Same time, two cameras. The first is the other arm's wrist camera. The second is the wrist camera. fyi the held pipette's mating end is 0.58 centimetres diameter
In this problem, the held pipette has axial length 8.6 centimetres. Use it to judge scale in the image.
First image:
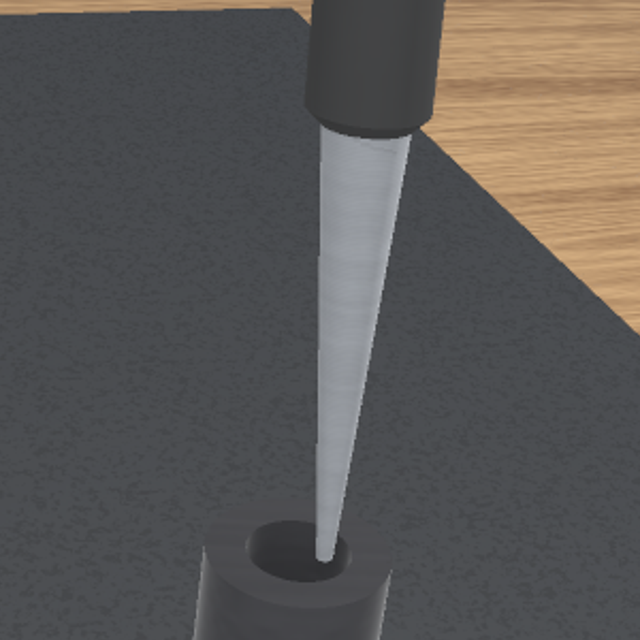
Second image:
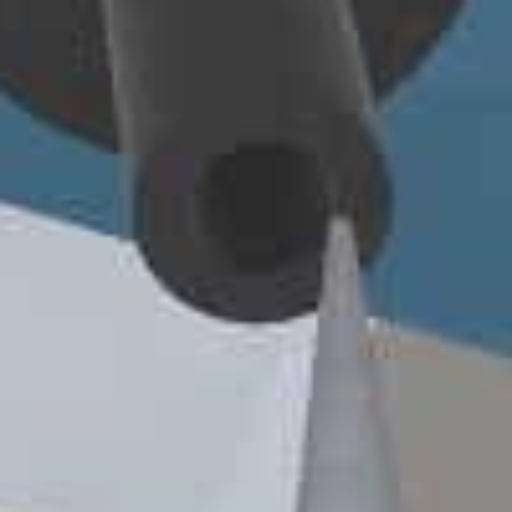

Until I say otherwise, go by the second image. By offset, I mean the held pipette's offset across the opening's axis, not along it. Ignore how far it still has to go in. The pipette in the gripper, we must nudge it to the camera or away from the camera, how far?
To the camera, 0.8 mm.
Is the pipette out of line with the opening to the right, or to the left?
right
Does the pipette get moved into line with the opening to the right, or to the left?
left
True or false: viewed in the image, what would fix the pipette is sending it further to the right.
False
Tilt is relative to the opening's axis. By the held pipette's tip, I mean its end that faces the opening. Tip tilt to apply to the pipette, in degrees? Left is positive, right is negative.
+6°
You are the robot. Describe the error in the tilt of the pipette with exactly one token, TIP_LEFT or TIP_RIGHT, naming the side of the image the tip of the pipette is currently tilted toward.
TIP_RIGHT
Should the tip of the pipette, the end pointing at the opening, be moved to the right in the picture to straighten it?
No
